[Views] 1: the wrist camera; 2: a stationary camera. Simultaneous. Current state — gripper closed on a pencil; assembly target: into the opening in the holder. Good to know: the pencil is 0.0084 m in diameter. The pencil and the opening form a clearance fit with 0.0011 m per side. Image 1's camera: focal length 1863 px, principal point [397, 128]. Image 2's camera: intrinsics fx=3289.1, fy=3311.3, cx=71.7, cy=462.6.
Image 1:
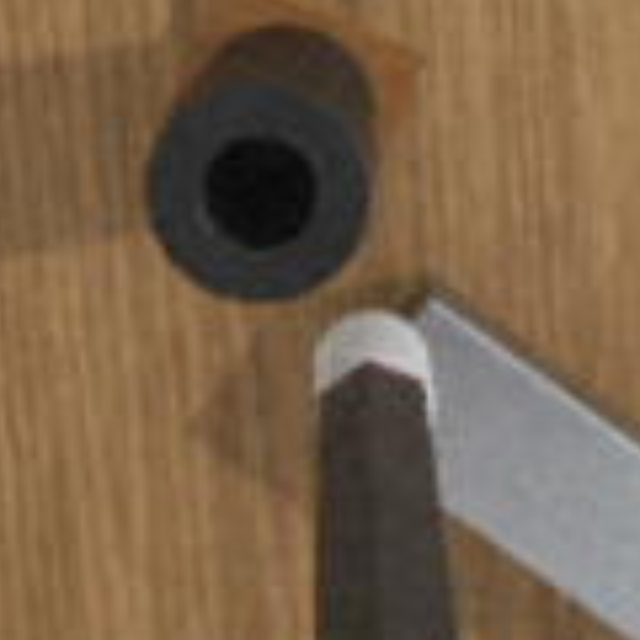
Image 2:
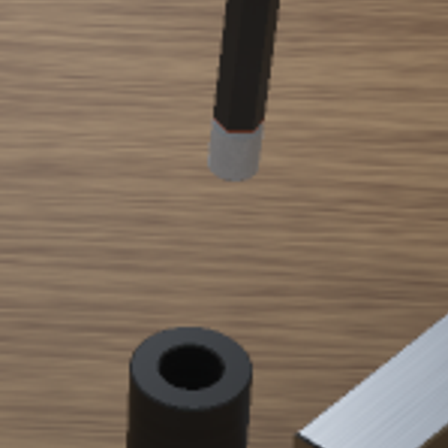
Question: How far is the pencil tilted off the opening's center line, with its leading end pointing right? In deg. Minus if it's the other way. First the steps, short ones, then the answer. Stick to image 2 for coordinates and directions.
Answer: Leading end at [232, 169]
20 mm back along its center line: [244, 70]
If it were straight, that would be at [238, 72]
The difference has a component of 5.7 px right
At about 6.26 px/mm, that's 5.7 / 6.26 = 0.9 mm
Its tail end leans asin(0.9 / 20) = 3° that way, so its leading end points left
So: -3

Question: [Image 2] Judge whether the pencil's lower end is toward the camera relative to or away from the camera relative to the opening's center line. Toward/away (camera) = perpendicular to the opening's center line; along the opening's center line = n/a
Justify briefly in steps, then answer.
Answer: Image 2: leading end at [232, 169], opening at [191, 366]
Image 1: leading end at [371, 361], opening at [258, 195]
Let g be the gap along the axis, d the offset away from image 2's camera, and s the offset to the right in image 2
s ≈ 4.8 mm
In image 2 it looks 32.4 mm out along the axis: 0.73 g + 0.68 d = 32.4
In image 1 it looks 11.6 mm across the axis (right is positive): 0.94 d + 0.34 s = 11.6
Solving: g = 34.5 mm, d = 10.6 mm
So: Away

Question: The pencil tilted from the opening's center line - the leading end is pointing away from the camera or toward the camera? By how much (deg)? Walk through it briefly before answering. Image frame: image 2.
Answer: If it were straight, the pencil would be seen about 50° from end-on
It's seen about 53° from end-on
Its tail end leans 53 - 50 = 3° away from the camera, so its leading end points toward the camera
So: 3° toward
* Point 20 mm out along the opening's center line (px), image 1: [240, 252]
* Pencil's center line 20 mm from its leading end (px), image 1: [378, 474]
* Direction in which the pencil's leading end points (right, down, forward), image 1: [-0.04, -0.24, 0.97]
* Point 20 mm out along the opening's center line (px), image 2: [196, 277]
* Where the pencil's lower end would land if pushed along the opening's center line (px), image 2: [222, 326]
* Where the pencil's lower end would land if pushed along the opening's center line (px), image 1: [376, 243]
